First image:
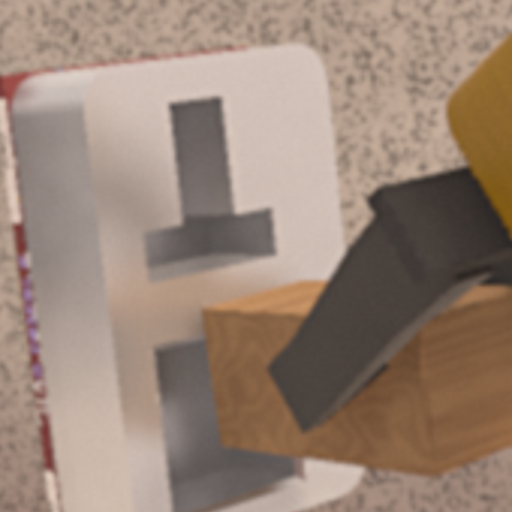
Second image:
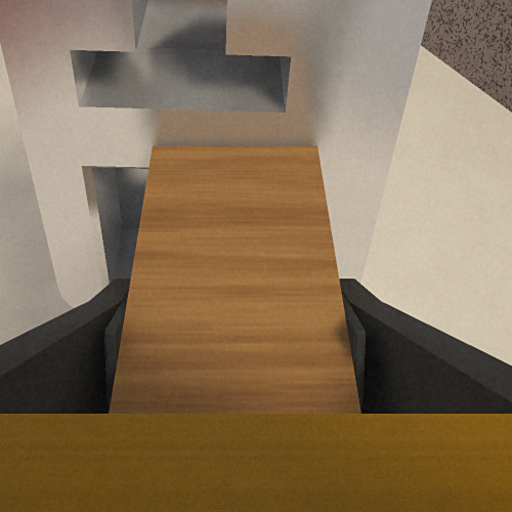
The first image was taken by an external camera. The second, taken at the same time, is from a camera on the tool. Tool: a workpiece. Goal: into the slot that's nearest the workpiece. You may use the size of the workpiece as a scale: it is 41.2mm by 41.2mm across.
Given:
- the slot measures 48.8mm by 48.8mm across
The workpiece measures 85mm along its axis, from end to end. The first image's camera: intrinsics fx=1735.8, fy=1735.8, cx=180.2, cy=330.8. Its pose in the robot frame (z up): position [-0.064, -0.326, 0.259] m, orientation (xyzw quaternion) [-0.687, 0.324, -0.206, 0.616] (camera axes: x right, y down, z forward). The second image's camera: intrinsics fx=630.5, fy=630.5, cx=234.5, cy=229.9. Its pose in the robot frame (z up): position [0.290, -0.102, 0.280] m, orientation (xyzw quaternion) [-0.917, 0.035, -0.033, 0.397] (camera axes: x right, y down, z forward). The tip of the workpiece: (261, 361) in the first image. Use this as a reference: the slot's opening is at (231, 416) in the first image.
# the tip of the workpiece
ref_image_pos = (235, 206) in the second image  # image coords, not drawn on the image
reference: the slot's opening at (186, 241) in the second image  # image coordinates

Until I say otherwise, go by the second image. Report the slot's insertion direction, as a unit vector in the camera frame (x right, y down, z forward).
[0.00, -0.68, 0.73]
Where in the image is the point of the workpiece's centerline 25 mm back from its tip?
(235, 273)
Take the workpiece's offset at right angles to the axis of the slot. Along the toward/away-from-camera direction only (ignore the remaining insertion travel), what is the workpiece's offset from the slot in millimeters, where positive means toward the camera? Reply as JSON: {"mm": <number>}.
{"mm": 14.4}
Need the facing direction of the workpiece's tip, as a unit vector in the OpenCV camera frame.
[0.00, -0.68, 0.73]
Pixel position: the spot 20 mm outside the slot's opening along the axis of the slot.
(181, 294)
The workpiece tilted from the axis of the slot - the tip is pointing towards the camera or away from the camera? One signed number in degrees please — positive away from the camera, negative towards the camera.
0.0
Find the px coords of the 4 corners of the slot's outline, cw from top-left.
(90, 172), (277, 177), (265, 299), (109, 295)
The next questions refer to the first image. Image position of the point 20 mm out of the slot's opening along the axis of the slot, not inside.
(277, 422)
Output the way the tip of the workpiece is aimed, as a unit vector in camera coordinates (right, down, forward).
[-0.63, -0.05, 0.77]
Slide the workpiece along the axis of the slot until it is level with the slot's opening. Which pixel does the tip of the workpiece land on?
(260, 361)
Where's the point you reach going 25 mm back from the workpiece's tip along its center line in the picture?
(319, 366)
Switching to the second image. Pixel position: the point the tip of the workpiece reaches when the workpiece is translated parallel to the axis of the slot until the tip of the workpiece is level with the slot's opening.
(235, 205)
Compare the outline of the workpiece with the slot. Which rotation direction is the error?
Counterclockwise
